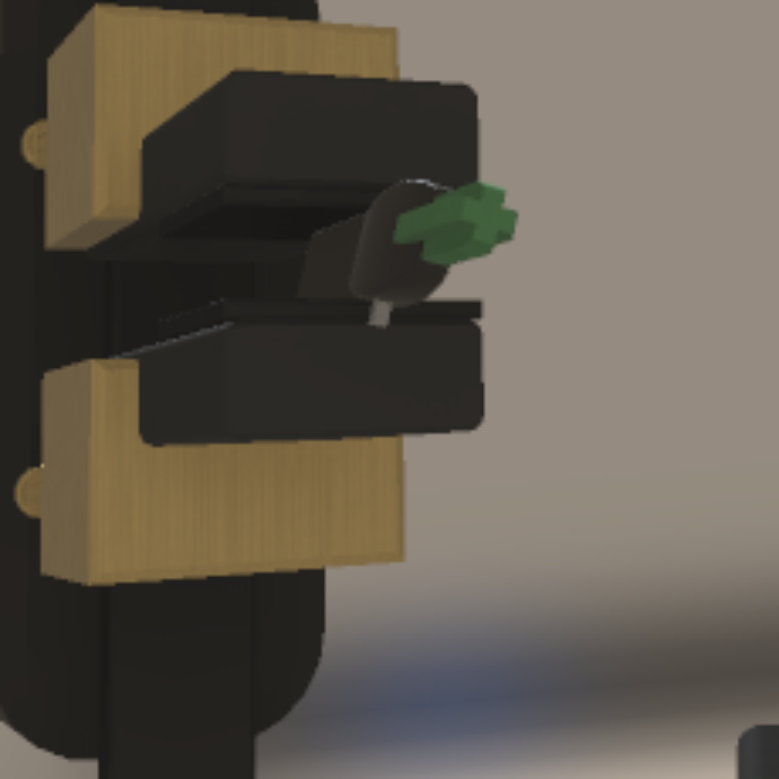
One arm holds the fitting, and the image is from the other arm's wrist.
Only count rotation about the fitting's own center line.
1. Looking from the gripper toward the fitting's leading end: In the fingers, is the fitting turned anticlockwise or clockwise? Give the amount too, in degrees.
14° anticlockwise
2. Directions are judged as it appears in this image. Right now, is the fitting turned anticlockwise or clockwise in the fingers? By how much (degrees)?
14° clockwise
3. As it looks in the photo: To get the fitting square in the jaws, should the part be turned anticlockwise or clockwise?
Anticlockwise
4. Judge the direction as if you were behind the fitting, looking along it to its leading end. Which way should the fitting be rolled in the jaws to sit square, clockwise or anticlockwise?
Clockwise
